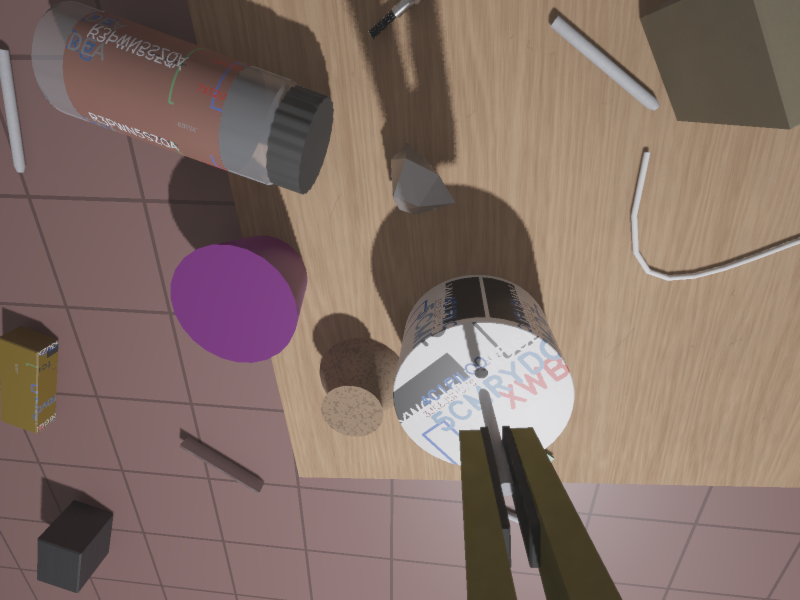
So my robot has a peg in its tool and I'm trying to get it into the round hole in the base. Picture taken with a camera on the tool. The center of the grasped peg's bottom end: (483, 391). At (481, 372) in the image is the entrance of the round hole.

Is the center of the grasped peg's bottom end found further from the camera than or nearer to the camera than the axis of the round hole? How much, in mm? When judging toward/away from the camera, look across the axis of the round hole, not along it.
3 mm further

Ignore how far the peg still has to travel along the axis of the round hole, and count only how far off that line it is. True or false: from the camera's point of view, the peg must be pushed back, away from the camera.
False

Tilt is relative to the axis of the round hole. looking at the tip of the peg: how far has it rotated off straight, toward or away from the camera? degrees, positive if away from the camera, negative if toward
+6°

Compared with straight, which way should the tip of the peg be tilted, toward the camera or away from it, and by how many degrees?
Toward the camera, 6°

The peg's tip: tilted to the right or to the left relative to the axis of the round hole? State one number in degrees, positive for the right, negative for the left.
-4
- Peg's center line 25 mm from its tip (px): (492, 431)
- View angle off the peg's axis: 30°
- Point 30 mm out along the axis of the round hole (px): (487, 426)
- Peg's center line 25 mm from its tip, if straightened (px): (488, 439)
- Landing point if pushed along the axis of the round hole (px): (481, 379)
